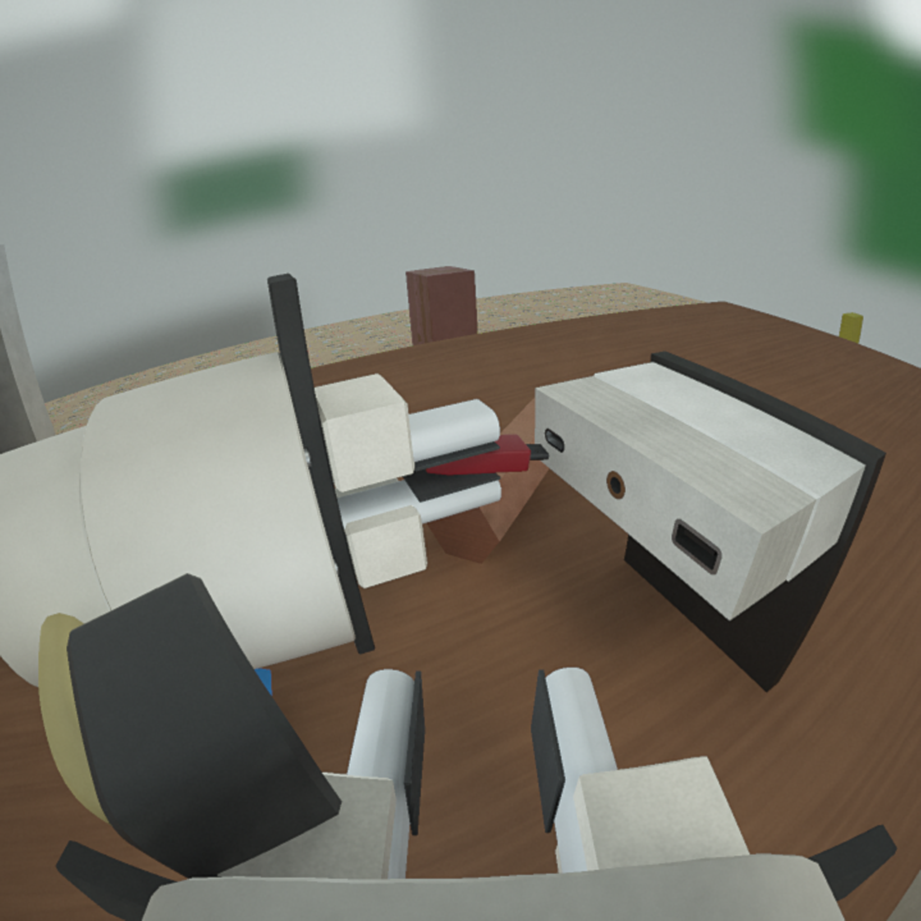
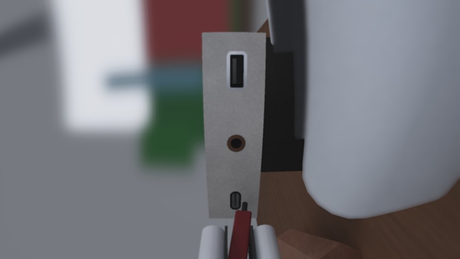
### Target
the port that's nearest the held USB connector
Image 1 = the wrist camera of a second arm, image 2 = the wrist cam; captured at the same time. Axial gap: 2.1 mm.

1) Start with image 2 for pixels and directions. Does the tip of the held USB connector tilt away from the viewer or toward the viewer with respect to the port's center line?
toward

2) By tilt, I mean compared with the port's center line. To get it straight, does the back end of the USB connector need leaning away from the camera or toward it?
Toward the camera

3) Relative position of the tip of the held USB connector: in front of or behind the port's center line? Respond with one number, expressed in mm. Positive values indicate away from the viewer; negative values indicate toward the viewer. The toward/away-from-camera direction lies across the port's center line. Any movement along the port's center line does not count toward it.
2.5

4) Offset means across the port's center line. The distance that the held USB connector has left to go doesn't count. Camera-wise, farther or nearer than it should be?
Farther

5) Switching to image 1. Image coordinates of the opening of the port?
(554,440)

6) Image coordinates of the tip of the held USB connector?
(544,451)

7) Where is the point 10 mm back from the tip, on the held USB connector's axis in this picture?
(513,452)

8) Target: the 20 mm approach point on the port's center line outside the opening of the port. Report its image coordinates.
(495,456)

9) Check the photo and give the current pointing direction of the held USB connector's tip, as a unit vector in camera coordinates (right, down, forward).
[0.97, -0.04, 0.23]

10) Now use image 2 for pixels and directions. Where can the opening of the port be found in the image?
(235,200)

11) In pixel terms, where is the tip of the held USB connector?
(244,207)

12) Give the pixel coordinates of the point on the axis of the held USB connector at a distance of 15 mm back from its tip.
(241,233)

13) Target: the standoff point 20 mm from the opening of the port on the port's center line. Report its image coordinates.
(236,230)

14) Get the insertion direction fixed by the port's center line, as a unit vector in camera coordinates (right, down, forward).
[0.00, -0.32, 0.95]

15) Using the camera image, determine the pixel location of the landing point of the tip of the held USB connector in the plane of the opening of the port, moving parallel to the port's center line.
(244,204)

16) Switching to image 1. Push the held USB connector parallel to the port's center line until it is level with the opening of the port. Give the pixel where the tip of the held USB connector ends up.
(550,450)

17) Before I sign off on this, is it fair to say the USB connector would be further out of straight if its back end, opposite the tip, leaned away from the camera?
Yes
